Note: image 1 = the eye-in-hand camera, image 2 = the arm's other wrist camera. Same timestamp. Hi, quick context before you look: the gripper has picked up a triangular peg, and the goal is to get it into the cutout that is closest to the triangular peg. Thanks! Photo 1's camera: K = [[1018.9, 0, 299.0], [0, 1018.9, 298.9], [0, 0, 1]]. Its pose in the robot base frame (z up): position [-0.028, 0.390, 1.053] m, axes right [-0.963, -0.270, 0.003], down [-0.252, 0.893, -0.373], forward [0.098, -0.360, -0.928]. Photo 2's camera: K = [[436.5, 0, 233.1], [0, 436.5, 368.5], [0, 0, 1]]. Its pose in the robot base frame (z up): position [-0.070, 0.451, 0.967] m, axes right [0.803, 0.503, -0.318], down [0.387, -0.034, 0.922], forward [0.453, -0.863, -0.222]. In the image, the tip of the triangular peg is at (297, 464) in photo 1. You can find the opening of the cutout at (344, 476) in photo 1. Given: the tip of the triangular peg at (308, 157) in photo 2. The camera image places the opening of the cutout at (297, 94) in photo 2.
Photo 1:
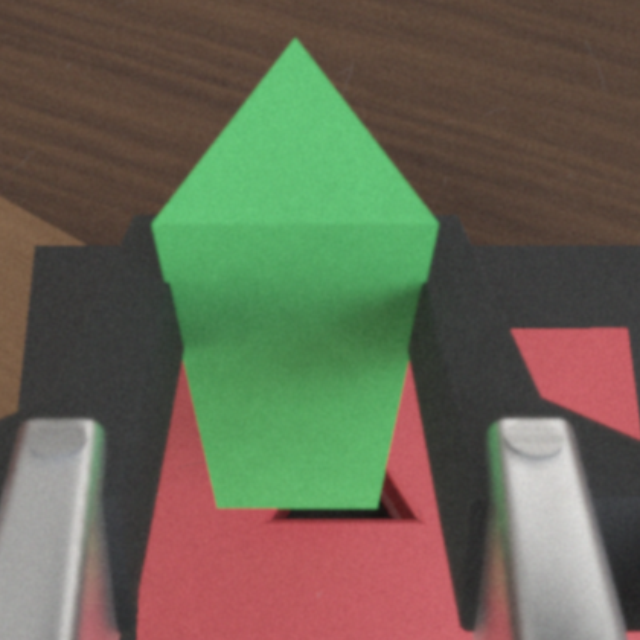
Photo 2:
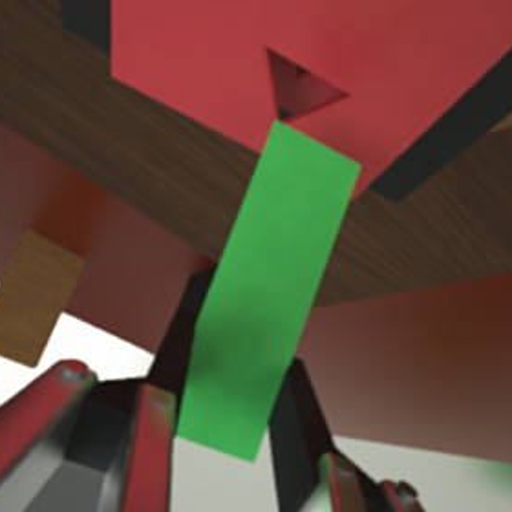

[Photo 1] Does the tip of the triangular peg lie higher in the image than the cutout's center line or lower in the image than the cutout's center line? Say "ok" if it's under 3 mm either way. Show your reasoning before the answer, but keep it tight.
Tip at (297, 464), cutout at (344, 476)
Gap along the axis ≈ 20.4 mm
Pushed straight in, it lands at (297, 487)
Its miss has a component of 10.9 px down in the image
Scale that way ≈ 4.98 px/mm
Offset = 10.9 / 4.98 = 2.2 mm
So: ok
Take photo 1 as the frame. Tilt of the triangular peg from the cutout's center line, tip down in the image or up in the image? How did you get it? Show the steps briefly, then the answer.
Tip at (297, 464)
50 mm back along its center line: (296, 339)
If it were straight, that would be at (297, 382)
The difference has a component of 43.2 px up in the image
At about 6.96 px/mm, that's 43.2 / 6.96 = 6.2 mm
Its tail end leans asin(6.2 / 50) = 7° that way, so its tip points down in the image
So: down
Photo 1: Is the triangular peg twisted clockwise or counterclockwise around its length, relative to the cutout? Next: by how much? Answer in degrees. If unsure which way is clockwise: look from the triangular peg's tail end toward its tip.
0°
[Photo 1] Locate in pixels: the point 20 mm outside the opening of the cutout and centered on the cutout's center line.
(348, 453)
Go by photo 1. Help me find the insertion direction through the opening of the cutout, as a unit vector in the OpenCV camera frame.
[0.00, 0.37, 0.93]
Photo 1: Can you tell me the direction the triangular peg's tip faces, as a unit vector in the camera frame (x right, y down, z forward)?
[0.00, 0.49, 0.87]
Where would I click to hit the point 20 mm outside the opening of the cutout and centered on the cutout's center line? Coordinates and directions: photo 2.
(278, 146)
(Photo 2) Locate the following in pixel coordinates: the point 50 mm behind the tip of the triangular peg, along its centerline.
(251, 308)
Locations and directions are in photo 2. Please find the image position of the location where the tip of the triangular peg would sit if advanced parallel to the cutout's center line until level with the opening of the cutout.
(326, 104)
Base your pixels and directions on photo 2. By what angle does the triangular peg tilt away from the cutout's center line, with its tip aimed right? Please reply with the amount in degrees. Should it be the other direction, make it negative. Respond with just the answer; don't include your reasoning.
1
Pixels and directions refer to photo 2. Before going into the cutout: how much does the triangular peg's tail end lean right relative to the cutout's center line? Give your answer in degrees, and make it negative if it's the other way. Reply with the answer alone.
-1
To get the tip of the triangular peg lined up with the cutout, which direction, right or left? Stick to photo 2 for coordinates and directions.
left
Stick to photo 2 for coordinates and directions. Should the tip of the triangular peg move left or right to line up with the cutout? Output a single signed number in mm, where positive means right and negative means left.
-9.7
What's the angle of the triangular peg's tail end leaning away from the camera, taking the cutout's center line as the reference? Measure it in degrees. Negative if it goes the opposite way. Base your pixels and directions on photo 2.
7
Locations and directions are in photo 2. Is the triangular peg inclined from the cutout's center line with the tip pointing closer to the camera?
yes
